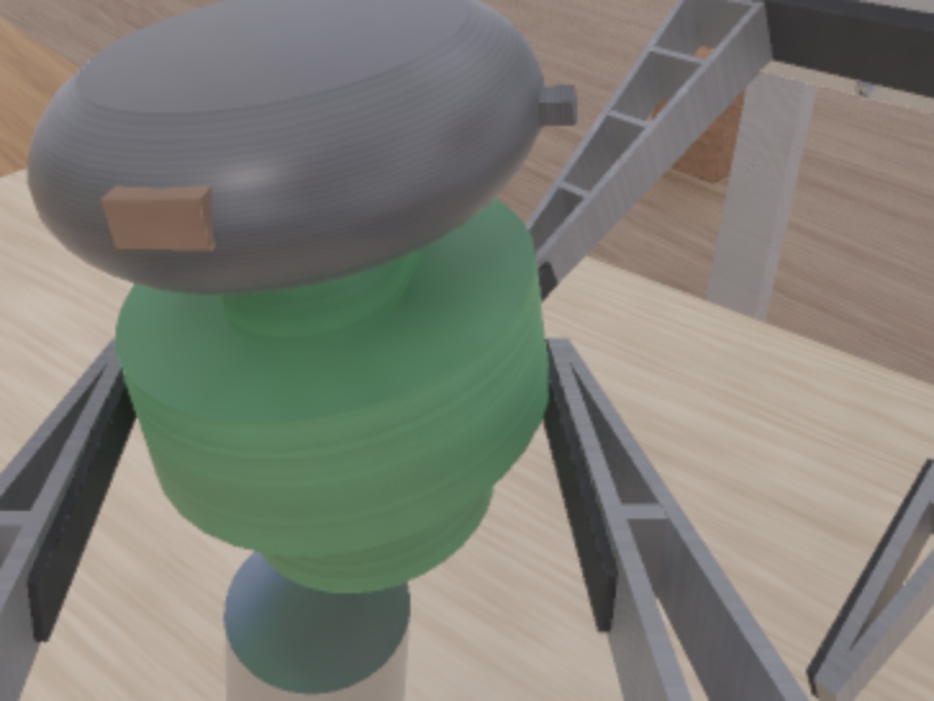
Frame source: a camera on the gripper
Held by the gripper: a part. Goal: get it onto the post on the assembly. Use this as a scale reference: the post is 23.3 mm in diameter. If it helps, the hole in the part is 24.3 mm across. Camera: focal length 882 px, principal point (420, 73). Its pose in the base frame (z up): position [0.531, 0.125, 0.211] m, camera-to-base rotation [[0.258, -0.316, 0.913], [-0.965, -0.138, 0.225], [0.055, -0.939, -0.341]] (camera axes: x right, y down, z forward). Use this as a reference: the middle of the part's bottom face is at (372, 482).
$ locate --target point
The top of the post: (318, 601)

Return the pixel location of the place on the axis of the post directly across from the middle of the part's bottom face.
(320, 526)
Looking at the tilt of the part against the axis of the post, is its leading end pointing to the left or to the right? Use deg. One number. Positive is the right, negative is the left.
+11
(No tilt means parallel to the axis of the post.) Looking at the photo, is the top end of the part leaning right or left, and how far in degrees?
Left, 11°
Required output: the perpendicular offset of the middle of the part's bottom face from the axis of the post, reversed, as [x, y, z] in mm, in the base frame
[-8.4, 3.9, 0.0]
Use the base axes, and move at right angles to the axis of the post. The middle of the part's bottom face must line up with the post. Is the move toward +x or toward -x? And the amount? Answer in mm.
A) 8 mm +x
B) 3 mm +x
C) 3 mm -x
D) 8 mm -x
D
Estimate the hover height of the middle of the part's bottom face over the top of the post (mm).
12
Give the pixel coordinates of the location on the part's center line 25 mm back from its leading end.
(337, 320)
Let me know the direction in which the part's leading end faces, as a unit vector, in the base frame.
[0.06, -0.19, -0.98]
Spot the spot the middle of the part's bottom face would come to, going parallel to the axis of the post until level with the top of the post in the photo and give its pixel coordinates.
(369, 555)
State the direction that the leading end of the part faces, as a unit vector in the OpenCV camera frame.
[0.15, 0.93, 0.34]
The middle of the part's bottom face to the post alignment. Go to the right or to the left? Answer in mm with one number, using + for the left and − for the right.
+6
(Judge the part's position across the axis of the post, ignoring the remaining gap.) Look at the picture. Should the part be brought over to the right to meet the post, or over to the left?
left
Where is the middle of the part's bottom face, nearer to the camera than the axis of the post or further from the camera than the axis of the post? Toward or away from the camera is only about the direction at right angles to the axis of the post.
further
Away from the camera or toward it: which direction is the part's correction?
Toward the camera.
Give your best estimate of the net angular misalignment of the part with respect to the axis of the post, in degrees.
11
